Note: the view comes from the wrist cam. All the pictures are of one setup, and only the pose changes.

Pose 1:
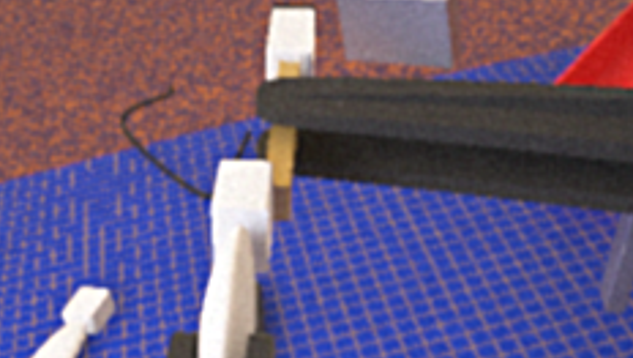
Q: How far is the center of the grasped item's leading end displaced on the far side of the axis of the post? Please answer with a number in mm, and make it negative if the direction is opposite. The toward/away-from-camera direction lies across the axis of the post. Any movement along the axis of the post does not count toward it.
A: -8
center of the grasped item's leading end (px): (247, 192)
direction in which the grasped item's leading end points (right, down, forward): [0.02, -0.60, 0.80]
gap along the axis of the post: 7 mm

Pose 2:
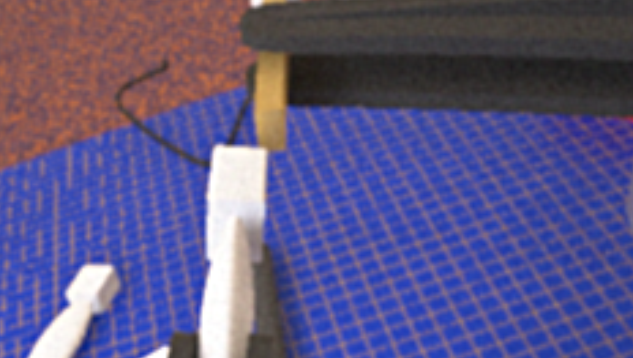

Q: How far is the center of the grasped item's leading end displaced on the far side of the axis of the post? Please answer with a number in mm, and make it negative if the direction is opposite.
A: +10
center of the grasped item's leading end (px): (240, 177)
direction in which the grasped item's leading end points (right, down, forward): [0.00, -0.67, 0.75]
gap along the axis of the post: 3 mm
